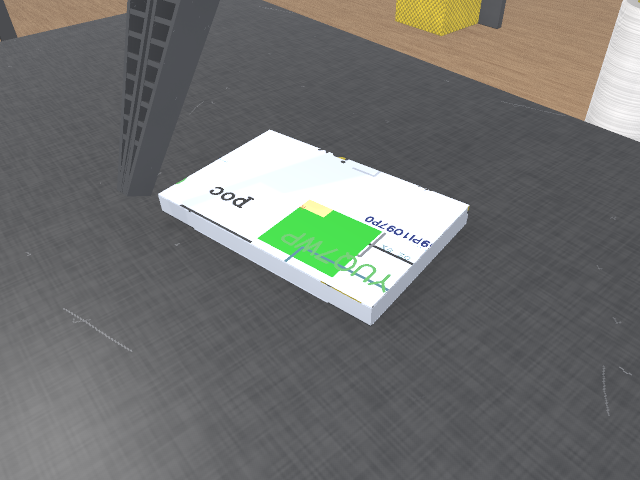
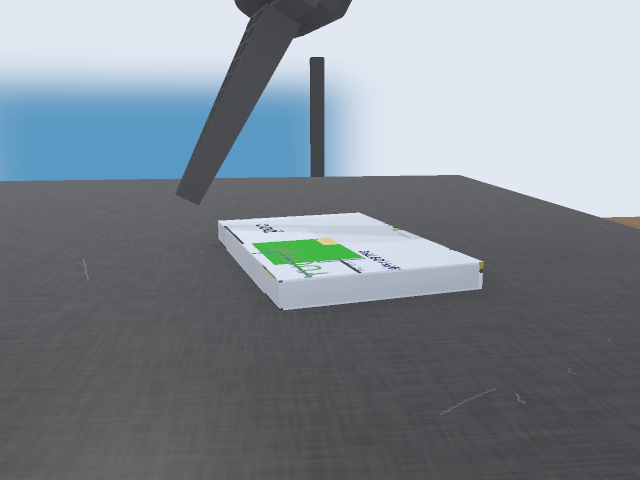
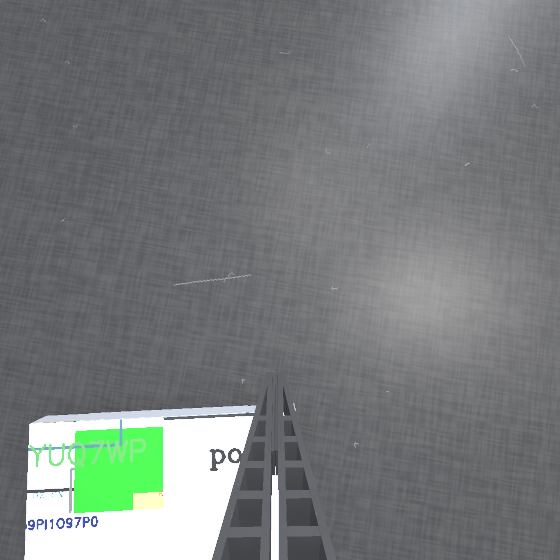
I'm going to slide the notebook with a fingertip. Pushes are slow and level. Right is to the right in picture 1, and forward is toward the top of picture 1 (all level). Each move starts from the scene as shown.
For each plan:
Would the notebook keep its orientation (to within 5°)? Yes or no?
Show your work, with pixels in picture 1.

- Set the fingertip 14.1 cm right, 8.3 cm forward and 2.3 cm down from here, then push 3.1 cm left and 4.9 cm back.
Center of mass: [310, 208]
Path: [378, 147] to [333, 188]
Looking along the push, its line passes 0.1 cm left of the center of mass.
That leaves almost no lever to turn it.
Answer: Yes

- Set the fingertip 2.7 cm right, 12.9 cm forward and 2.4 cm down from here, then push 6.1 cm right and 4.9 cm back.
Center of mass: [310, 208]
Path: [223, 121] to [302, 152]
Looking along the push, its line passes 4.8 cm left of the center of mass.
Pushing on the left turns it clockwise.
Answer: No

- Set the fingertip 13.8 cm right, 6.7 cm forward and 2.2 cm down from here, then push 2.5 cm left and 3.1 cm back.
Center of mass: [310, 208]
Path: [376, 158] to [340, 185]
Looking along the push, its line passes 0.1 cm left of the center of mass.
That leaves almost no lever to turn it.
Answer: Yes

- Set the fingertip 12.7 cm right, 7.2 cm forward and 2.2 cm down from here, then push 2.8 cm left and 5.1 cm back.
Center of mass: [310, 208]
Path: [358, 155] to [317, 199]
The line of the push goes through the center of mass.
That leaves almost no lever to turn it.
Answer: Yes

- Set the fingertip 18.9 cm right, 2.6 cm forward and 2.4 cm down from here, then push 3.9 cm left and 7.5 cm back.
Center of mass: [310, 208]
Path: [465, 193] to [419, 281]
Looking along the push, its line passes 7.8 cm left of the center of mass.
Pushing on the left turns it clockwise.
Answer: No
